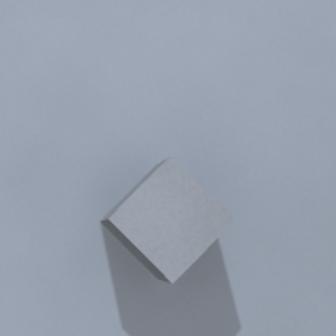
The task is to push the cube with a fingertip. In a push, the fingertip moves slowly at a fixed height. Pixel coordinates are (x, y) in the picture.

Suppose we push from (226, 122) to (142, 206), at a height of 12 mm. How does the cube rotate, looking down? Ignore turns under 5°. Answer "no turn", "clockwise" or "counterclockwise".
counterclockwise
